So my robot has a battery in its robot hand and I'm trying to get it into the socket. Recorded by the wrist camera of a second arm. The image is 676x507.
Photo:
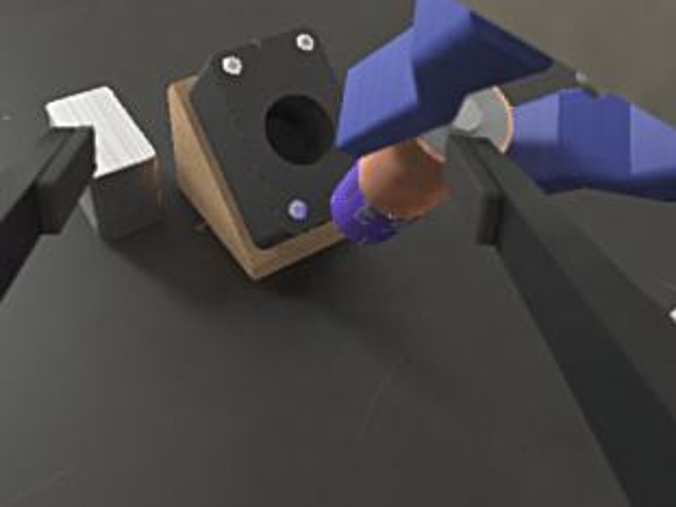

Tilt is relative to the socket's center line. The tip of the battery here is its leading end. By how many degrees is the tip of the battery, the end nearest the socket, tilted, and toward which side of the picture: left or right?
12° to the right

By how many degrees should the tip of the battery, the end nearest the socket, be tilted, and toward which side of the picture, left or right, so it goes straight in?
12° to the left

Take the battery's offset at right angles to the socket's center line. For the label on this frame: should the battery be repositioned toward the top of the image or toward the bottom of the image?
Top

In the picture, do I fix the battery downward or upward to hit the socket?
Fix it upward in the picture.

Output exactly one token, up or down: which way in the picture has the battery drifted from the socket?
down

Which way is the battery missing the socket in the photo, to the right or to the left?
It's missing it to the right.

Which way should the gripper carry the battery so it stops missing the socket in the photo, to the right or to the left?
It should carry it to the left.
